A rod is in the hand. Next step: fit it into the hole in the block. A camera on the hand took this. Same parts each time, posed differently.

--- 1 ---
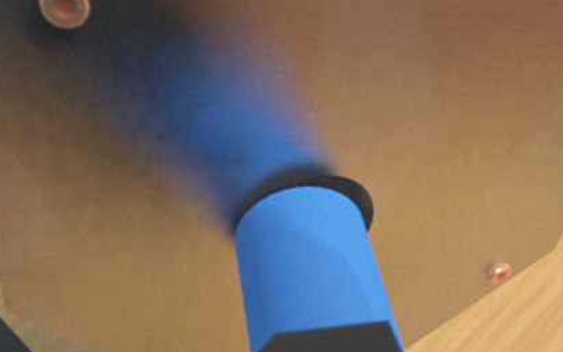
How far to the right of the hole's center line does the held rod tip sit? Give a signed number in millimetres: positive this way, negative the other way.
-2.4
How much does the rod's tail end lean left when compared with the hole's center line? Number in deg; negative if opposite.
8
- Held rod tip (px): (299, 237)
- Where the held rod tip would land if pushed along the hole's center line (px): (295, 226)
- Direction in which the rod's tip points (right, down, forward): [-0.19, -0.77, 0.61]

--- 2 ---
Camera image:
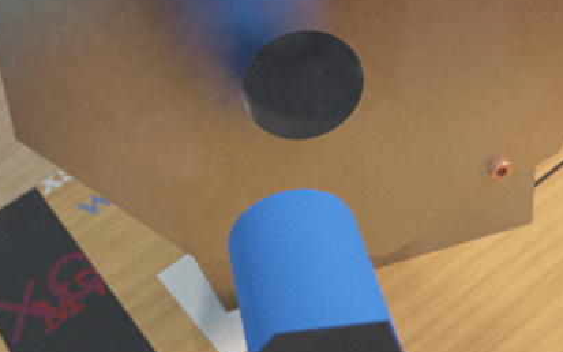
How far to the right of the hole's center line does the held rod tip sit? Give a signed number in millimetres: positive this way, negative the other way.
-6.9
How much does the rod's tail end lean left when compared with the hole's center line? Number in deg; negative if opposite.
-2
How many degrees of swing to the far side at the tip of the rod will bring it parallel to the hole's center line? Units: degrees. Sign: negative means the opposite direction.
0
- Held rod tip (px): (293, 239)
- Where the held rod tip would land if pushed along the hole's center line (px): (271, 142)
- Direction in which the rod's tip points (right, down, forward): [-0.23, -0.76, 0.61]

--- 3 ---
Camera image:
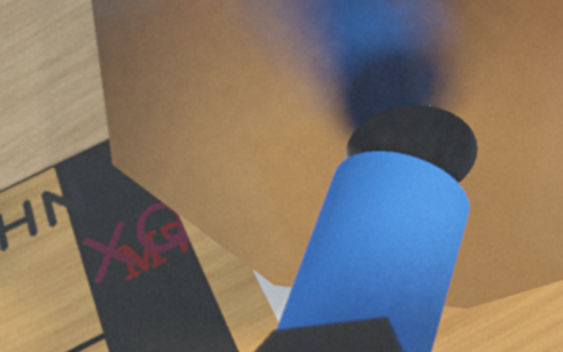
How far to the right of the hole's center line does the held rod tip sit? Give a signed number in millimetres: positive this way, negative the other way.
-1.7
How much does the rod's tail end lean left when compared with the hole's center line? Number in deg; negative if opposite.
17
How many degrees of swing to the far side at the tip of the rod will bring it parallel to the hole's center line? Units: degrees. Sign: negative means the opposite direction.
6
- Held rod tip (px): (399, 197)
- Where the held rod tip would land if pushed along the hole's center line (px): (397, 144)
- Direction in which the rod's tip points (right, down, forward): [0.30, -0.88, 0.38]

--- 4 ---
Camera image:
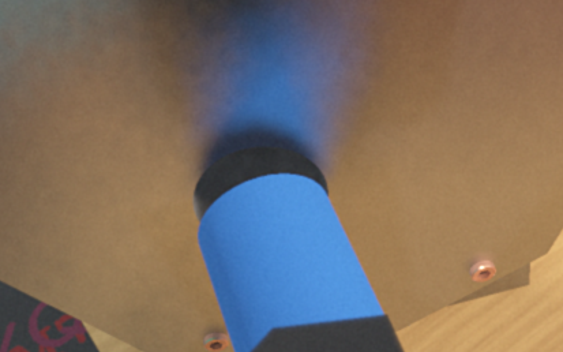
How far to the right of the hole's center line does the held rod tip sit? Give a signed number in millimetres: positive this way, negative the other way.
0.0
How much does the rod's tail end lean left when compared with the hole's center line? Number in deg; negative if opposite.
-11
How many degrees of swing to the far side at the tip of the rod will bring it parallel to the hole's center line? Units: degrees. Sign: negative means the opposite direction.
7
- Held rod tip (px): (265, 224)
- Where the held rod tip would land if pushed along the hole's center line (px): (261, 201)
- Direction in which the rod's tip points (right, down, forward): [-0.35, -0.80, 0.49]

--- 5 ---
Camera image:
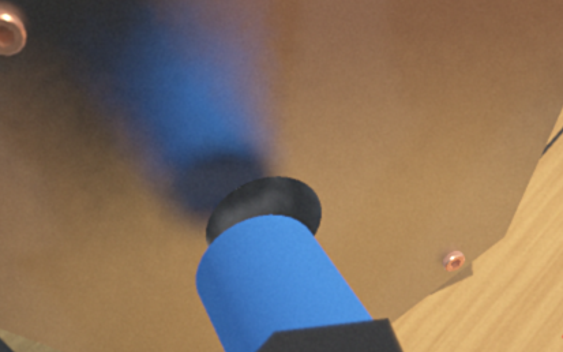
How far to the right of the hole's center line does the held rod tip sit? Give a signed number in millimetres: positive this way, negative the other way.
-3.6
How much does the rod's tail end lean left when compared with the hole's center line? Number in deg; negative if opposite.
-4
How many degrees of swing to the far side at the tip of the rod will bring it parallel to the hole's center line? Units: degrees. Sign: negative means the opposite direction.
-4
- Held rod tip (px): (258, 269)
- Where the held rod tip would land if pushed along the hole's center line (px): (239, 227)
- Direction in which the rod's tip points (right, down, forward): [-0.42, -0.63, 0.65]

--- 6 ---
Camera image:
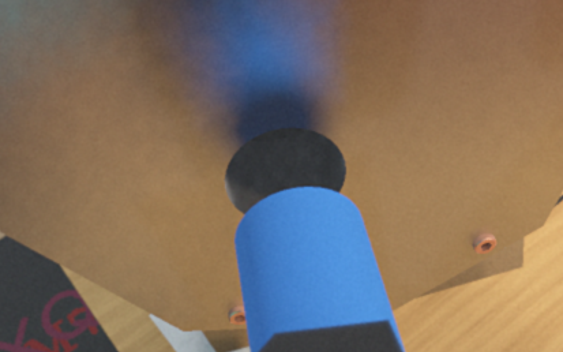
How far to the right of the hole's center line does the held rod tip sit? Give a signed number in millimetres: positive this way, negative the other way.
0.0
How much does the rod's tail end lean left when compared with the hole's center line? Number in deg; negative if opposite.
0
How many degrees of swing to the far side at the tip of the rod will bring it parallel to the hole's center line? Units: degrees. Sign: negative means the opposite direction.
0
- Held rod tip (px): (299, 237)
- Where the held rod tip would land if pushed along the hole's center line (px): (286, 179)
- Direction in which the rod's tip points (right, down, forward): [-0.19, -0.77, 0.61]

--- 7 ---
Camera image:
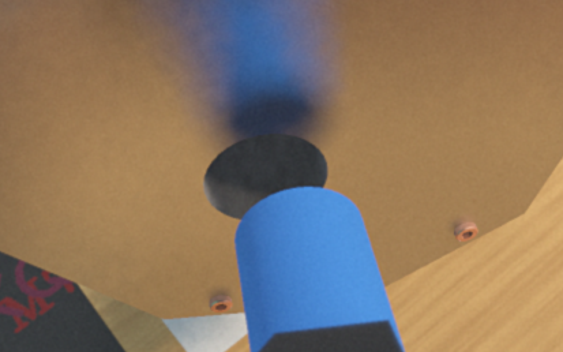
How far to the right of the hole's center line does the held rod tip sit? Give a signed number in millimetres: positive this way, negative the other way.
2.8
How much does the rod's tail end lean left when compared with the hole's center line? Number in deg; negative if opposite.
1
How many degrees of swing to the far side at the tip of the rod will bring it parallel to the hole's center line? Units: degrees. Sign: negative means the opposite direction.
-7
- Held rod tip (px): (299, 237)
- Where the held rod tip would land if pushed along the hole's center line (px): (285, 178)
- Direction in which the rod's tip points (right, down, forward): [-0.19, -0.77, 0.61]

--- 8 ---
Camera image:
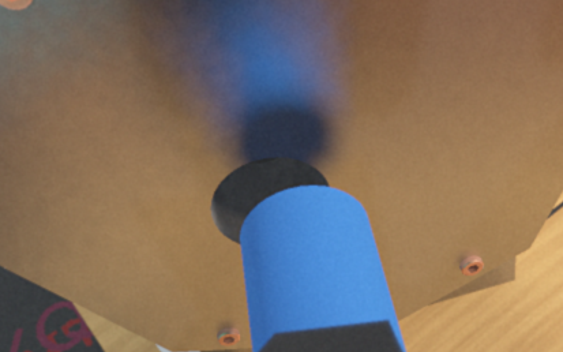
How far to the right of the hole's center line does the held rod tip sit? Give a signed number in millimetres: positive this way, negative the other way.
3.8
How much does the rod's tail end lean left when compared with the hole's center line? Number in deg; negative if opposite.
2
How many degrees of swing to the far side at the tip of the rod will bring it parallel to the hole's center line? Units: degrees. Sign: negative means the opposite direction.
0
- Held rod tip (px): (305, 235)
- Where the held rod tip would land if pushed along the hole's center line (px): (293, 187)
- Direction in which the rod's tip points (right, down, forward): [-0.17, -0.77, 0.61]
